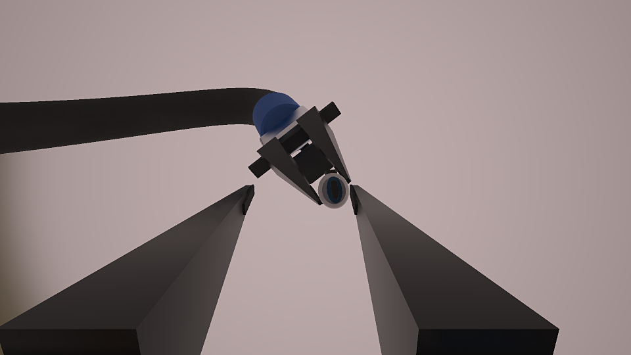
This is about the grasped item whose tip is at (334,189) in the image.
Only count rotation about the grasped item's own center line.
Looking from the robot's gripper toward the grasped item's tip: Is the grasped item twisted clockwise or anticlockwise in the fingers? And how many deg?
anticlockwise, 30°
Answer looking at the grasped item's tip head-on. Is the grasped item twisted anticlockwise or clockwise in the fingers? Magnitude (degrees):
clockwise, 30°
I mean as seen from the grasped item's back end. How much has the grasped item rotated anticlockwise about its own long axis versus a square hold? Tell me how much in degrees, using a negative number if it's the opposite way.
30
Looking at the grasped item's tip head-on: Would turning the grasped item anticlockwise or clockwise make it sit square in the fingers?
anticlockwise
